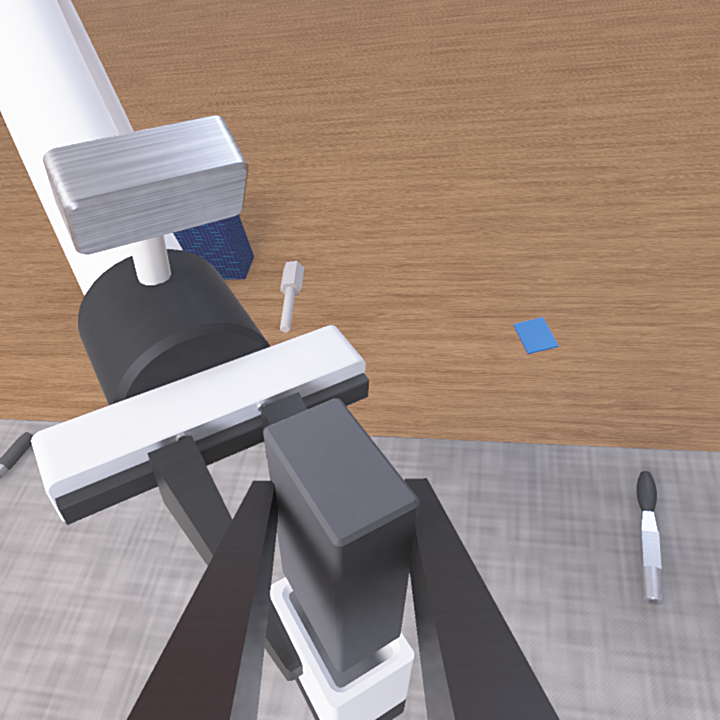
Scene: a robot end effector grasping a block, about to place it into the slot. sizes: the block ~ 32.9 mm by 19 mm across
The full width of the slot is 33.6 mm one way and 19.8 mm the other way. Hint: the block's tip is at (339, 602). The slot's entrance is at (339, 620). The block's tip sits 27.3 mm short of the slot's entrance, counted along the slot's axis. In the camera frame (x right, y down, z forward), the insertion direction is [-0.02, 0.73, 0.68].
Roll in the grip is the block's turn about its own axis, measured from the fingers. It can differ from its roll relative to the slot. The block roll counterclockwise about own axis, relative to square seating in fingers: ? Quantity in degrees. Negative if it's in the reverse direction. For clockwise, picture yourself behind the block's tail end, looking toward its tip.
29.4

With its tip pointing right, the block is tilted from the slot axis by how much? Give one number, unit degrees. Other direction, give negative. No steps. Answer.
0.0

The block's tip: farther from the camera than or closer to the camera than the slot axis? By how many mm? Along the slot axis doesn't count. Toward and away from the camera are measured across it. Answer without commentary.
Closer, 7 mm

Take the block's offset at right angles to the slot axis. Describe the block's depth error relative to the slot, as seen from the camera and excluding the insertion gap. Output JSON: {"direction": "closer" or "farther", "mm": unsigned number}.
{"direction": "closer", "mm": 7}

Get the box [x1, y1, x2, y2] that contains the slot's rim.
[286, 562, 396, 687]

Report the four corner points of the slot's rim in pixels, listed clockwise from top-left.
(286, 591), (340, 562), (396, 651), (338, 687)

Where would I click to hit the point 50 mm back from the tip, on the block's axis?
(338, 494)

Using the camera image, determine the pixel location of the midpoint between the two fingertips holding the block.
(340, 495)

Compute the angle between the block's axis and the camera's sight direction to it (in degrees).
25.5 degrees

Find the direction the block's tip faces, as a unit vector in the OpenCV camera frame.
[-0.02, 0.73, 0.69]

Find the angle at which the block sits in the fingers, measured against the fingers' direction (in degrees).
71.7 degrees

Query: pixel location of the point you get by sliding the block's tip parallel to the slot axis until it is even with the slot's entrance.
(340, 644)

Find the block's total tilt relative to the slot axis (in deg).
0.5 degrees
